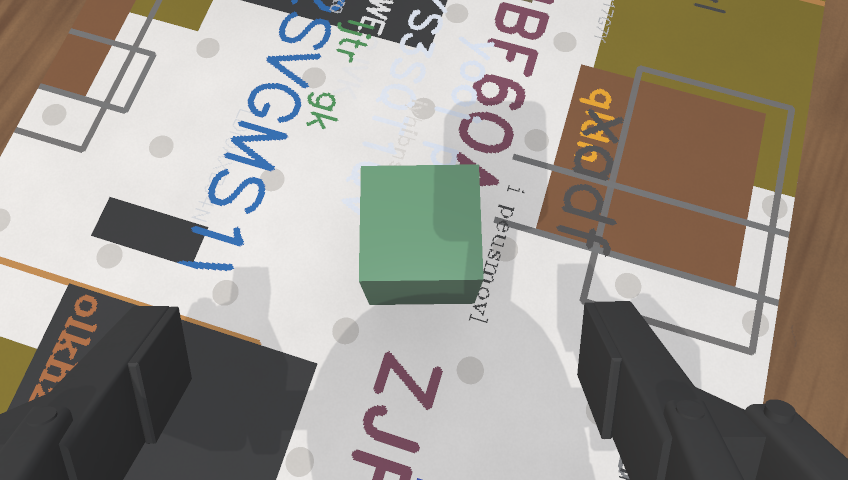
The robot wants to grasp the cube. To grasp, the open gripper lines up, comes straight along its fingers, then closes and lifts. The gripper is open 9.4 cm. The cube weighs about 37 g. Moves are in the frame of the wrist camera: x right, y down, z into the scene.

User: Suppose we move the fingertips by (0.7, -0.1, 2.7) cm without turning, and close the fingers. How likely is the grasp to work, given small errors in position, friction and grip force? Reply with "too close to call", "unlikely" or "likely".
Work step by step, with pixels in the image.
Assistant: Open fingertips: (246, 325) and (580, 321)
Their height above the table: 2.8 cm
Way in: clear.
Between the pads: nothing. They close 0.5 cm short of it.
Answer: unlikely

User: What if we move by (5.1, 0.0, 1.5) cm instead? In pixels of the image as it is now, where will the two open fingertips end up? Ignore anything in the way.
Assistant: (404, 333) and (762, 330)

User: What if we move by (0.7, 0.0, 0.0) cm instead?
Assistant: (215, 343) and (609, 339)
